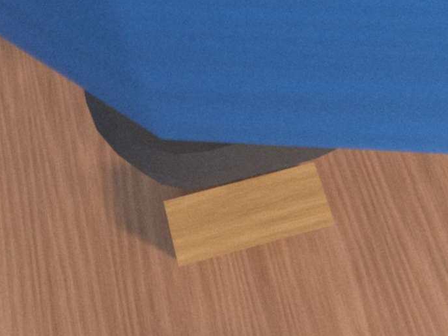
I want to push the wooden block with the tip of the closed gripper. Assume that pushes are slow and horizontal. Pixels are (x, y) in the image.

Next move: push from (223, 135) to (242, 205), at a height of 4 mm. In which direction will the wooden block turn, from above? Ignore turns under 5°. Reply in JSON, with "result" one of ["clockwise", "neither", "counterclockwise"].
{"result": "neither"}
